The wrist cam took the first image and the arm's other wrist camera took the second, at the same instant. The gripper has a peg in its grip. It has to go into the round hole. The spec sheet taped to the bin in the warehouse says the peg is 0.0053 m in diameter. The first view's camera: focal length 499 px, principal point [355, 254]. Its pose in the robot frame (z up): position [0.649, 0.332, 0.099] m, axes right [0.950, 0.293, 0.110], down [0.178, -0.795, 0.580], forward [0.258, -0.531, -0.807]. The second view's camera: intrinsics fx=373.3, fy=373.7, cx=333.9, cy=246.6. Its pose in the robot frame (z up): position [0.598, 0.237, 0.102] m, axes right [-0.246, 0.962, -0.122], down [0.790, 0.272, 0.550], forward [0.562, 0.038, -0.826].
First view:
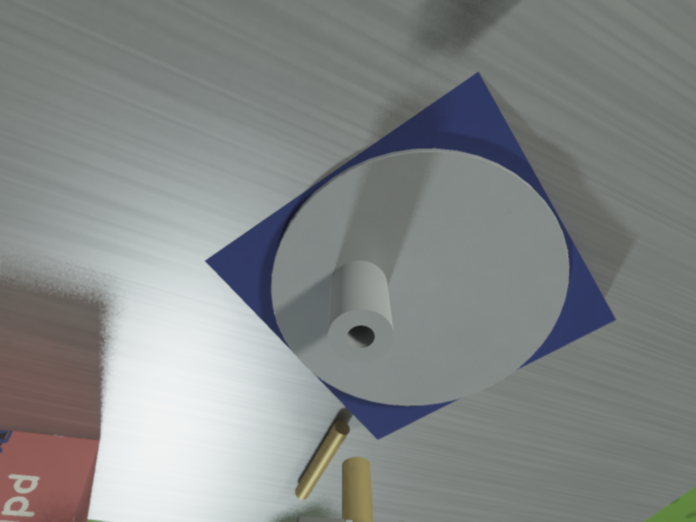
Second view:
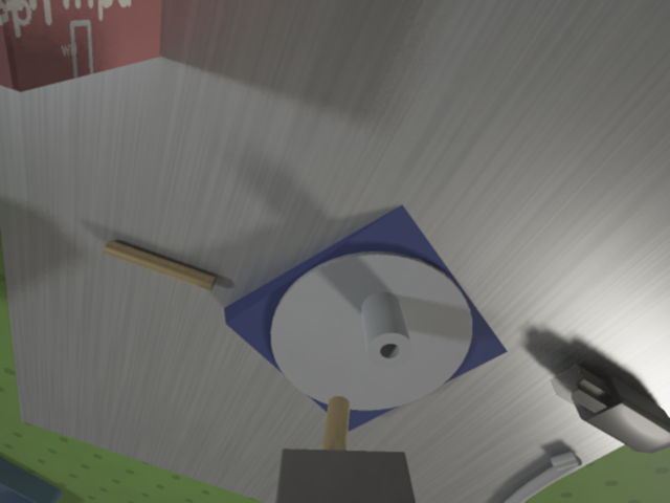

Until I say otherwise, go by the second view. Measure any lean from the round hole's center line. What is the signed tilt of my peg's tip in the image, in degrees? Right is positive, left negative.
7.1°

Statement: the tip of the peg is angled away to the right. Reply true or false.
true
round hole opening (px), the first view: [360, 336]
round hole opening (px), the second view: [389, 350]
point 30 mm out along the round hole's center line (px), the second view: [409, 447]
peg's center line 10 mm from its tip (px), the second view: [334, 441]
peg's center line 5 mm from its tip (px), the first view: [356, 491]
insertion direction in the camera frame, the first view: [-0.01, -0.46, 0.89]
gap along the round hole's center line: 18.7 mm
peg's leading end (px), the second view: [339, 403]
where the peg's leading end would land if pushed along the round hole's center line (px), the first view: [354, 393]

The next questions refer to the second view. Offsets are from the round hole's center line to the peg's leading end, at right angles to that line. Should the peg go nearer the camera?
No

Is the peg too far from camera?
No
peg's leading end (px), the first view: [356, 465]
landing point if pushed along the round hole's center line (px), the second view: [337, 349]
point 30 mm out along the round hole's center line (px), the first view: [365, 458]
